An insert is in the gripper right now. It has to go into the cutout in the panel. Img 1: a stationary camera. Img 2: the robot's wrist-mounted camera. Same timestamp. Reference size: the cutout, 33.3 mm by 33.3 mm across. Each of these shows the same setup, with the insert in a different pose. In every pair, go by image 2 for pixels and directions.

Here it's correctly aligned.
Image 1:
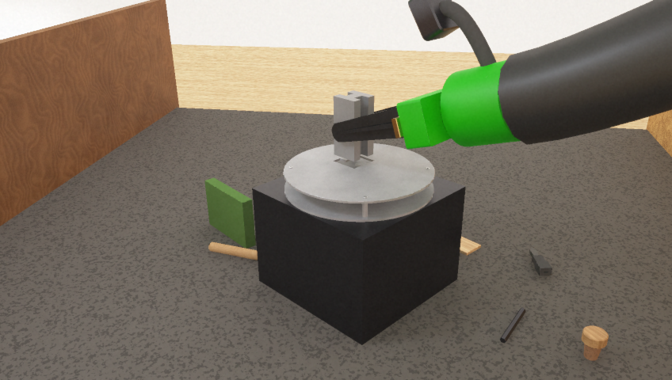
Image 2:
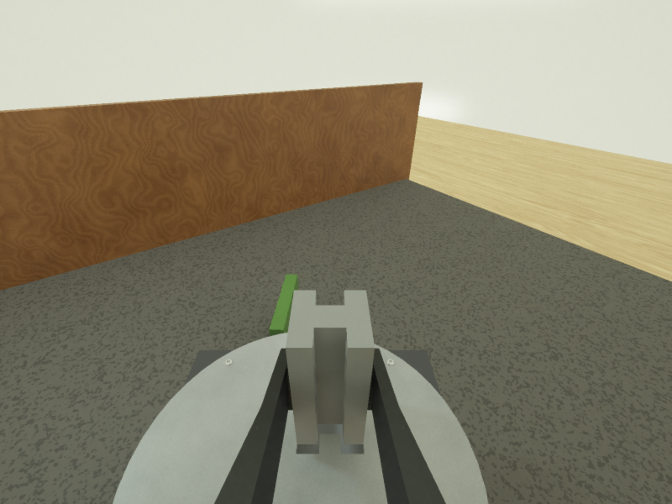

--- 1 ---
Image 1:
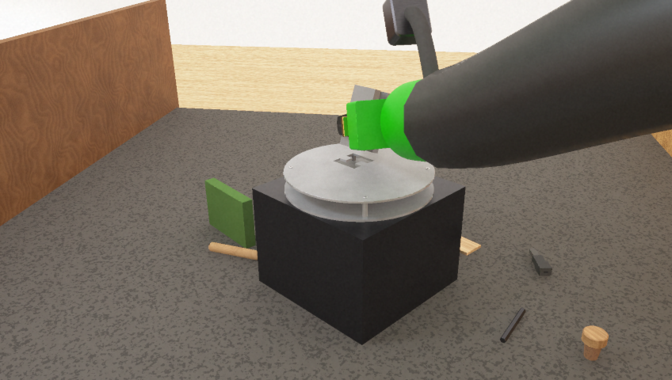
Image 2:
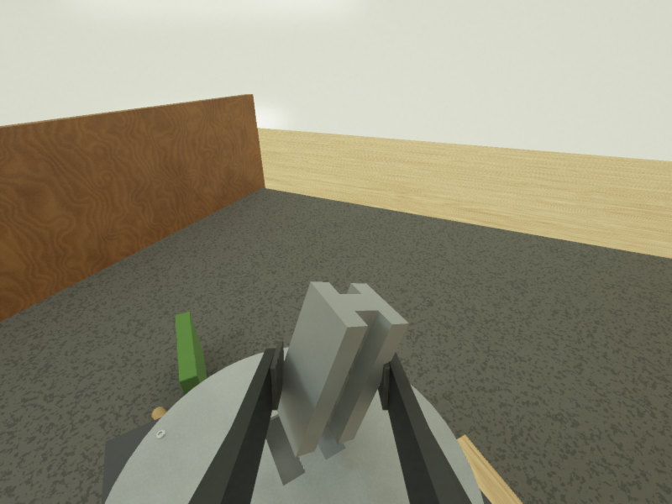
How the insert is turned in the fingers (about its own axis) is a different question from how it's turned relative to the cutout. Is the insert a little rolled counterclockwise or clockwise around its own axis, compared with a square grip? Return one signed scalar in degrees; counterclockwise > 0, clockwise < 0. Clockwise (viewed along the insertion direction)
29

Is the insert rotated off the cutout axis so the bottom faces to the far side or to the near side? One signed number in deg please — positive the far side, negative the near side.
-8

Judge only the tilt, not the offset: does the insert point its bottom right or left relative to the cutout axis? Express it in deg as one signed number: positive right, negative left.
-20
